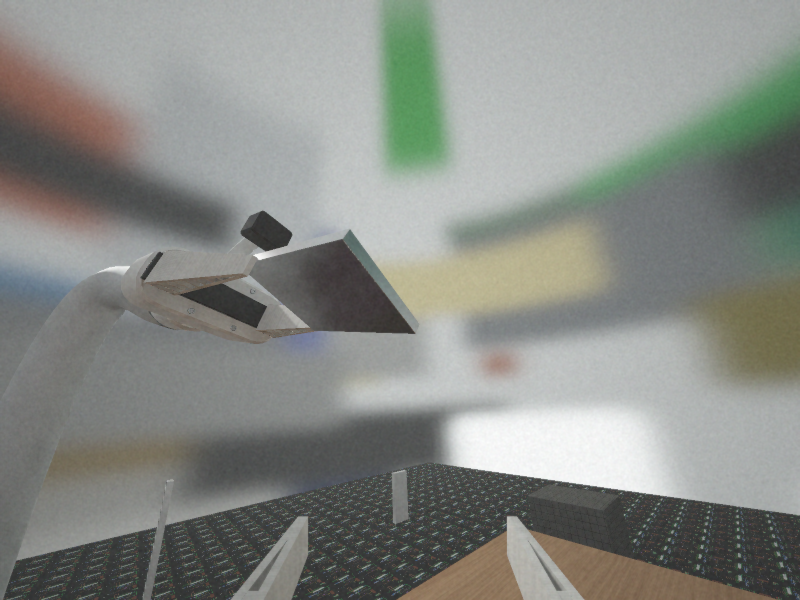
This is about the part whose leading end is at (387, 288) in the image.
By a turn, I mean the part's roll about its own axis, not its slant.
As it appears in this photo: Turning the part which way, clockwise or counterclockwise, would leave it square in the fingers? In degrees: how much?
counterclockwise, 13 deg
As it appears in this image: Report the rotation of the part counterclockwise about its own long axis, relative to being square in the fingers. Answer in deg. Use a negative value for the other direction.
-13
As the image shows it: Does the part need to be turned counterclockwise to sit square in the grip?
yes
